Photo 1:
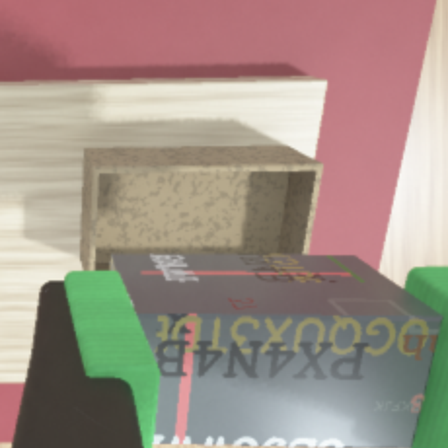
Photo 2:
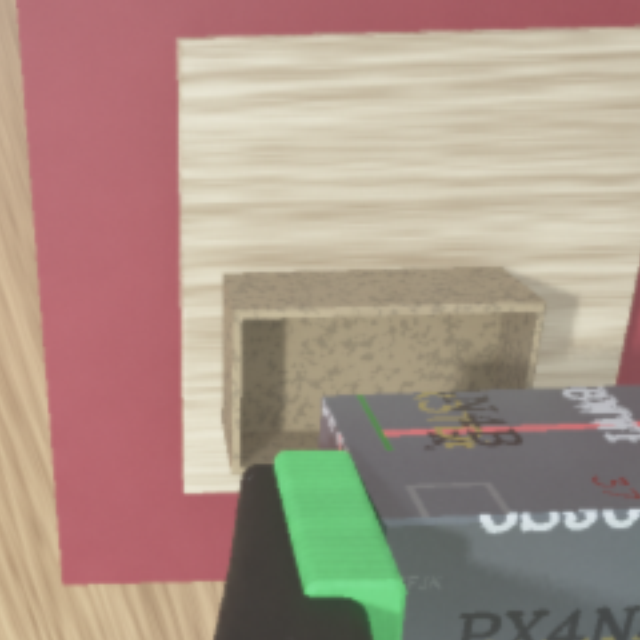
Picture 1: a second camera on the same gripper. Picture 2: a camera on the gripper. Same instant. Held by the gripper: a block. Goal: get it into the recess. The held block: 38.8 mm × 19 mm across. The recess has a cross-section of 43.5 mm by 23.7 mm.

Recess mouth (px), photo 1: (201, 229)
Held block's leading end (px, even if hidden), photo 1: (224, 308)
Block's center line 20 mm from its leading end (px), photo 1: (254, 353)
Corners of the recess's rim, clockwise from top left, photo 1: (98, 173), (316, 170), (298, 282), (93, 284)
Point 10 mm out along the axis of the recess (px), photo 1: (212, 243)
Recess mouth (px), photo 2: (383, 392)
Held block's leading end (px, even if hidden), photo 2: (475, 462)
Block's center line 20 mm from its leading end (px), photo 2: (534, 545)
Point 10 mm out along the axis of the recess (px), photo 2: (396, 415)
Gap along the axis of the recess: 36.2 mm
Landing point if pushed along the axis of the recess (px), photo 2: (409, 368)
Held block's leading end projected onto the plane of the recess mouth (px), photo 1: (181, 247)
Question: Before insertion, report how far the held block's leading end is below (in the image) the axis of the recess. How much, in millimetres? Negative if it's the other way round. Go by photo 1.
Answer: 3.8
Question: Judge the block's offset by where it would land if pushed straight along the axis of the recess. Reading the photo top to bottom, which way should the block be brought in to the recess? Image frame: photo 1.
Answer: Toward the top
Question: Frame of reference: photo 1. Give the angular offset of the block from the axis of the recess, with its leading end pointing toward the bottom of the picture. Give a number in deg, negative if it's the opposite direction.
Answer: 2
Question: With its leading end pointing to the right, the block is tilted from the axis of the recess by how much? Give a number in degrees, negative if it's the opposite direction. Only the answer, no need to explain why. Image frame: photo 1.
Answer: 2
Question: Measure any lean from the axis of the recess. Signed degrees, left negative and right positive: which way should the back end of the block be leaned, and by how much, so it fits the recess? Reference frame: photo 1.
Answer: +2°
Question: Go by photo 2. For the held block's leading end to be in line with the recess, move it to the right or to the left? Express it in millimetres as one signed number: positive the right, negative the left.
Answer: -3.6
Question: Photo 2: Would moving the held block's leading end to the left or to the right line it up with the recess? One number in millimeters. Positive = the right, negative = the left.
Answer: -3.6
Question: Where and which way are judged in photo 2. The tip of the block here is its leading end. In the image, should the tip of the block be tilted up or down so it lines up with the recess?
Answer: down
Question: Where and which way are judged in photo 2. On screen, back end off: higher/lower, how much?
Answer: Lower, 2°
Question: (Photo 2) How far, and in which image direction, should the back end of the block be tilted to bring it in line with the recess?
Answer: 2° to the left
